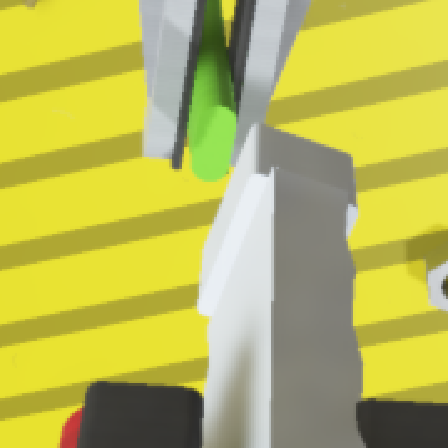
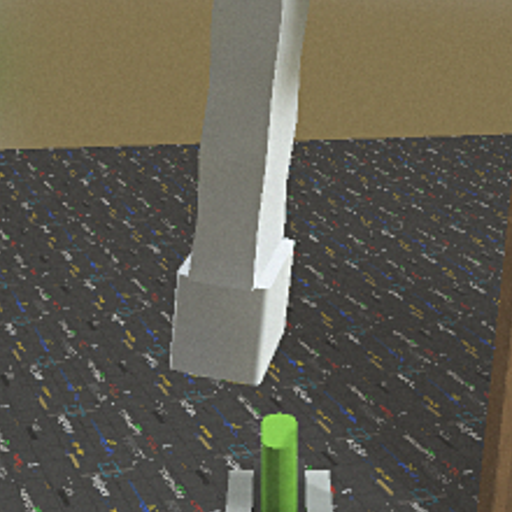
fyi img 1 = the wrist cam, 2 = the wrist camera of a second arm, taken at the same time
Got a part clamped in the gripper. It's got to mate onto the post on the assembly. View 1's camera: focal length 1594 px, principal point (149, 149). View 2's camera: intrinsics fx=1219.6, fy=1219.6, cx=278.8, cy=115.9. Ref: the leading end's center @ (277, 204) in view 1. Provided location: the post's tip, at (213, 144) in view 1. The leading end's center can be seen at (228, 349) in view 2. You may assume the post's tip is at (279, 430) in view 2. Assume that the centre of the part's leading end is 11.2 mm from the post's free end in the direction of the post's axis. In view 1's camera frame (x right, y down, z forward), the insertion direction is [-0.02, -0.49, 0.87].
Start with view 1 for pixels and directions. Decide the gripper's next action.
Swing the part's tail end 4° right and 6° to the far side, pivoting on its leading end. Roll it 11° counterclockwise, as seen from its tail end. Shift the part 6.2 mm left and 2.3 mm to the near side. Then slide it straight on.
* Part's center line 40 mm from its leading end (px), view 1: (275, 404)
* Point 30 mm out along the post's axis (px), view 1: (229, 291)
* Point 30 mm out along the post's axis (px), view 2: (279, 212)
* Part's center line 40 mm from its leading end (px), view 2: (259, 54)
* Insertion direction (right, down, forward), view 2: [0.00, 0.98, 0.20]
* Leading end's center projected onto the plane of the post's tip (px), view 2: (229, 428)
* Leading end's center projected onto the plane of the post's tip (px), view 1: (268, 154)

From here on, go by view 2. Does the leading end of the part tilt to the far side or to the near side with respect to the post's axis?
Far side

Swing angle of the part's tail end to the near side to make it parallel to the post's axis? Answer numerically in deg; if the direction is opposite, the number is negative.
-5
